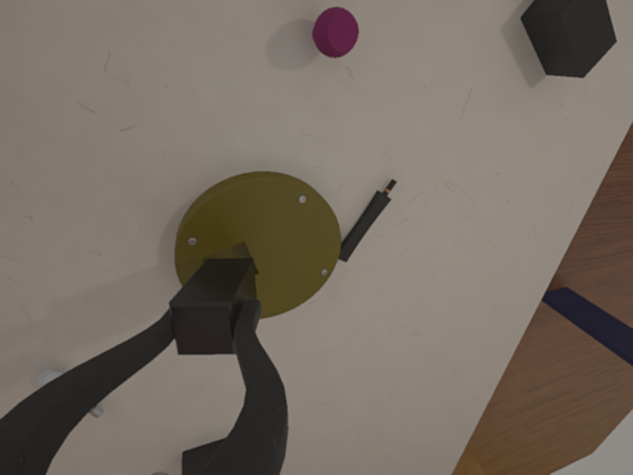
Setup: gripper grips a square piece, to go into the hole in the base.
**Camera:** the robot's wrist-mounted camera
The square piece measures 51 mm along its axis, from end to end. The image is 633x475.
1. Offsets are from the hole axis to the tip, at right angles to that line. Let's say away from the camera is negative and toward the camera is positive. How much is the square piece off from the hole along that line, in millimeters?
+3.2 mm
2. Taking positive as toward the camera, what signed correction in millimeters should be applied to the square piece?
-3.2 mm
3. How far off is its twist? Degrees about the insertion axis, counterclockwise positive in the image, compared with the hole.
-15.6
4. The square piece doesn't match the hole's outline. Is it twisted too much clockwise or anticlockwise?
clockwise
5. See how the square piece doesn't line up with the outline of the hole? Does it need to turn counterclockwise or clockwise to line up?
counterclockwise
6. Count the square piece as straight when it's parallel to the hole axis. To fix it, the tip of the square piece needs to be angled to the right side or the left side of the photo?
It needs to be angled to the left side.
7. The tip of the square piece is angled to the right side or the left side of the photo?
It is angled to the right side.
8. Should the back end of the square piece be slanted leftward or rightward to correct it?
It should be slanted rightward.
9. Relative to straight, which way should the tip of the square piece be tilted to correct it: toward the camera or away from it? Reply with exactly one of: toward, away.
toward
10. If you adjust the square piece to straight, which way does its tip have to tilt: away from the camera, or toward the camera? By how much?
Toward the camera, 14.2 degrees
